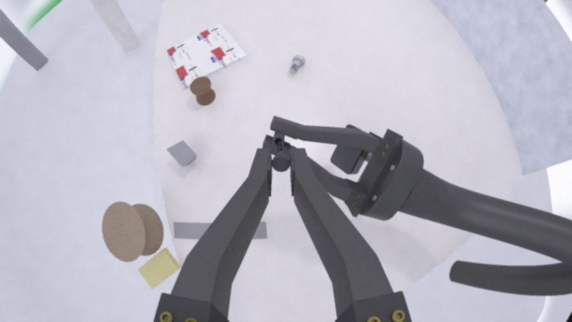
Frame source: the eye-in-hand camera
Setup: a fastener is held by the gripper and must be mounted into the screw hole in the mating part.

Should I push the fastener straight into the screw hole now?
No. Tilt the fastener's tail end 3° left and 12° to the near side, pivoting on its tip. Move the fastener 2.2 mm left. Then guide it straight in.
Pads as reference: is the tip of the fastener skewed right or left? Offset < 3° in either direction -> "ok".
ok
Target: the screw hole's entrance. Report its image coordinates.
(278, 141)
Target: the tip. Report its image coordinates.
(281, 144)
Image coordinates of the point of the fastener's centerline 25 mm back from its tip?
(281, 162)
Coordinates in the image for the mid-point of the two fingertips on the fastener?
(281, 160)
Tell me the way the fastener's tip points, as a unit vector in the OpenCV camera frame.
[-0.01, -0.53, 0.85]
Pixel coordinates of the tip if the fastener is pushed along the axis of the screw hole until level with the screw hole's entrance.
(281, 141)
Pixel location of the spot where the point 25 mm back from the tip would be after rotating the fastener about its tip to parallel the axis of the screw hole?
(279, 155)
